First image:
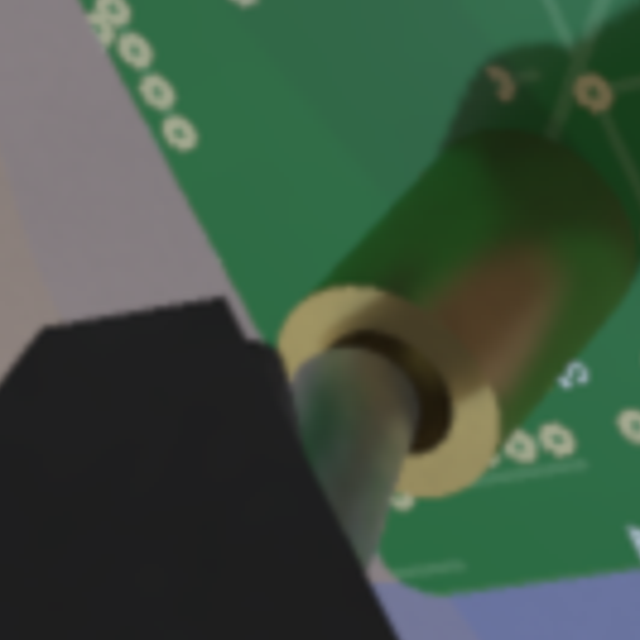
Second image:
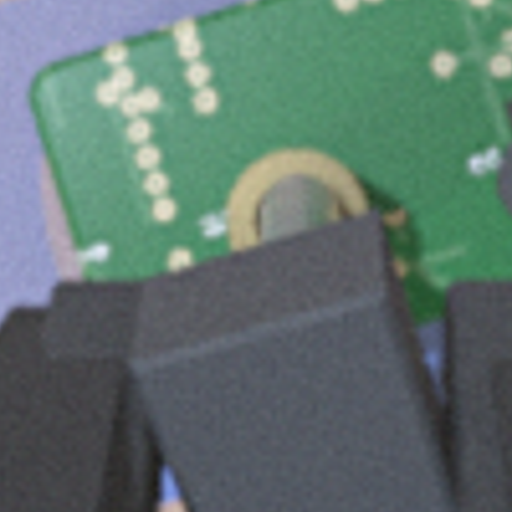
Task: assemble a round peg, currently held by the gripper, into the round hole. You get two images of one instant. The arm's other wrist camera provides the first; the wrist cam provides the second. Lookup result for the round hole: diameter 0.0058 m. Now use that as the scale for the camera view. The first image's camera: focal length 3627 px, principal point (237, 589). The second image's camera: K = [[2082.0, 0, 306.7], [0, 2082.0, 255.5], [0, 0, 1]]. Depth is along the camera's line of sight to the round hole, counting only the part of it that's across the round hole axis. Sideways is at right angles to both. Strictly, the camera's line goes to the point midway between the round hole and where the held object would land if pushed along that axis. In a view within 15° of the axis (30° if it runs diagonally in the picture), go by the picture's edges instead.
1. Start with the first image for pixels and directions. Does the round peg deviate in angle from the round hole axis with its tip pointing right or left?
left
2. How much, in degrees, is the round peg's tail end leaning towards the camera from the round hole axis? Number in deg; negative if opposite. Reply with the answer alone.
14
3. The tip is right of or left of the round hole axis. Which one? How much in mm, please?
left, 0.8 mm
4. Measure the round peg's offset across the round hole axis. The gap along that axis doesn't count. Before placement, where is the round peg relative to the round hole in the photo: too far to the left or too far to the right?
It's too far to the left.
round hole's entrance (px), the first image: (386, 393)
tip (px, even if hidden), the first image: (354, 397)
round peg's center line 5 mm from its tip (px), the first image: (330, 467)
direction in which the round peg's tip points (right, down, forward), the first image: [0.21, -0.56, 0.80]
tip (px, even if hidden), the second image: (299, 206)
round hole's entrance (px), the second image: (296, 220)
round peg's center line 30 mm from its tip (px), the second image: (297, 389)
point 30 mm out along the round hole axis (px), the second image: (276, 232)
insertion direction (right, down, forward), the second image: [0.03, -0.04, 1.00]
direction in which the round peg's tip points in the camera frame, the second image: [0.00, -0.35, 0.94]
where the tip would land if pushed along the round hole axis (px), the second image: (300, 206)
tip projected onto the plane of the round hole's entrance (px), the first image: (364, 386)
